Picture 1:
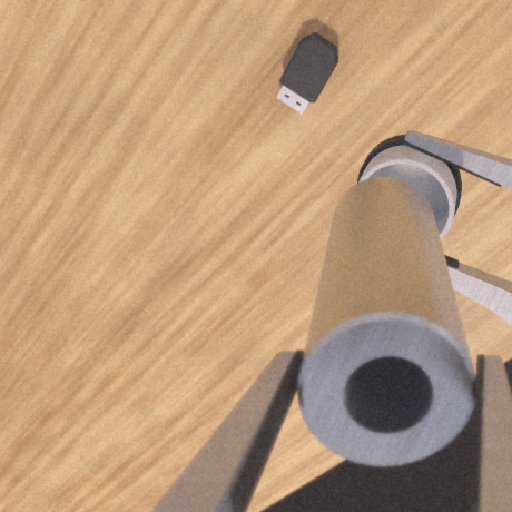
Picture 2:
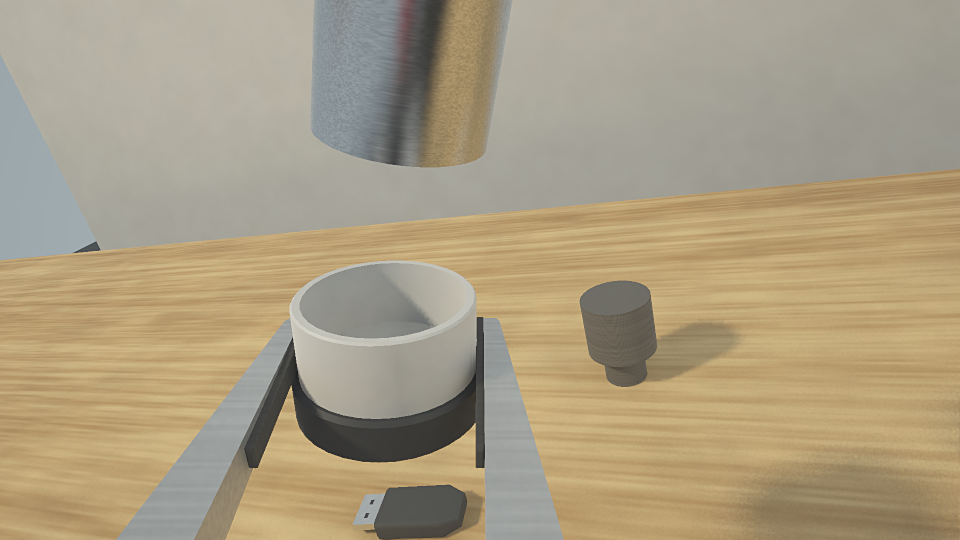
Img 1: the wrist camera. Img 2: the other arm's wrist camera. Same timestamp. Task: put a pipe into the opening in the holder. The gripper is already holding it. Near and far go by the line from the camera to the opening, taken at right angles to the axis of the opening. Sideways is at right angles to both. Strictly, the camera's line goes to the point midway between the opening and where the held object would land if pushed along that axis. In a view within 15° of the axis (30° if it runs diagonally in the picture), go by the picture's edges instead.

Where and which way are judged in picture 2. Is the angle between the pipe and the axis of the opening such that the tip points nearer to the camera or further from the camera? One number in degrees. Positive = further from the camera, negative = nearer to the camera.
+7
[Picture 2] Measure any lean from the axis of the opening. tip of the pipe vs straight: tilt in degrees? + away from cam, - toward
+7°
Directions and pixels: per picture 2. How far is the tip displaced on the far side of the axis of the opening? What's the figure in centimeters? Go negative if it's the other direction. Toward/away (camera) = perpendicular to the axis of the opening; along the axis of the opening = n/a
+0.4
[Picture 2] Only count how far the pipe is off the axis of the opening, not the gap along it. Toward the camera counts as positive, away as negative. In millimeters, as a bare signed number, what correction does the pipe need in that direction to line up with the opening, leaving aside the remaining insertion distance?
4
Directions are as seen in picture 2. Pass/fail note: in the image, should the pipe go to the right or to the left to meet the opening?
To the left
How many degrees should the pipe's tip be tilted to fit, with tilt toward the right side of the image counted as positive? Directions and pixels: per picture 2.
8°
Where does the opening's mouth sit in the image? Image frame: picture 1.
(403,207)
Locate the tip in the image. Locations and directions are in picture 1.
(384,227)
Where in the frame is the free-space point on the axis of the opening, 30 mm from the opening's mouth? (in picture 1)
(392,244)
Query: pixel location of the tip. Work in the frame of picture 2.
(400,133)
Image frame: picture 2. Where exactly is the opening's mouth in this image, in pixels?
(384,296)
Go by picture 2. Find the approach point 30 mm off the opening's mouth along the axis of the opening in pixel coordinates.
(373,136)
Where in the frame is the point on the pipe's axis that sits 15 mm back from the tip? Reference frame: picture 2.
(409,44)
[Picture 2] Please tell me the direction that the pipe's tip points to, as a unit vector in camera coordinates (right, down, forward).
[-0.16, 0.86, 0.49]
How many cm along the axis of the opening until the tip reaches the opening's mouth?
3.0 cm
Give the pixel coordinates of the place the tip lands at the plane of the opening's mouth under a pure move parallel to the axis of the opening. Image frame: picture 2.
(408,286)
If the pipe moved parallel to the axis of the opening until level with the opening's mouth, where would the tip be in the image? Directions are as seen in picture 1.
(397,192)
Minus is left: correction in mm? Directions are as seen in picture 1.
4 mm
